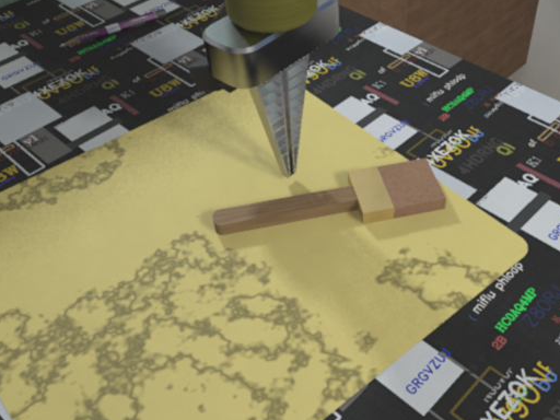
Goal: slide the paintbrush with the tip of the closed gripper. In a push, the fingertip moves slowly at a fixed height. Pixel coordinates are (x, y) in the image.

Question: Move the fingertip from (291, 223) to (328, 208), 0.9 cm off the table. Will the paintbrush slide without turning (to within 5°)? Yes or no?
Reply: Yes

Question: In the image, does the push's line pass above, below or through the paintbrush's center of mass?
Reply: Through it

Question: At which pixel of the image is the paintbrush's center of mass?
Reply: (353, 197)
